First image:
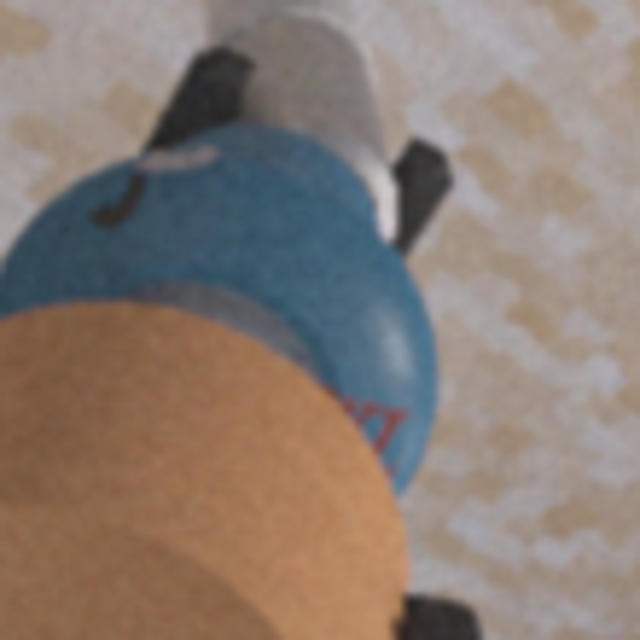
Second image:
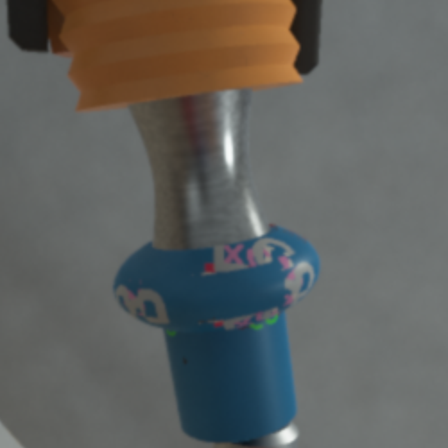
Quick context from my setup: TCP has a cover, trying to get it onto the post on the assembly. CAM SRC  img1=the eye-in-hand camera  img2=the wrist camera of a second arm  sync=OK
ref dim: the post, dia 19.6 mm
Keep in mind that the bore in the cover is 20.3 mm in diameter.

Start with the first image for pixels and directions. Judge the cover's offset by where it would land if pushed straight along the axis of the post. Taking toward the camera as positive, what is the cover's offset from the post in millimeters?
-1.0 mm
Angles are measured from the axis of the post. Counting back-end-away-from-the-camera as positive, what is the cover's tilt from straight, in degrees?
-3 degrees
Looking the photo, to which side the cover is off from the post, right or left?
Left
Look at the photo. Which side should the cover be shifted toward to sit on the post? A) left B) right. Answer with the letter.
B
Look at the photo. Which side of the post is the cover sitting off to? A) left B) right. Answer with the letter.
A
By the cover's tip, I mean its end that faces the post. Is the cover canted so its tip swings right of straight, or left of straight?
Right
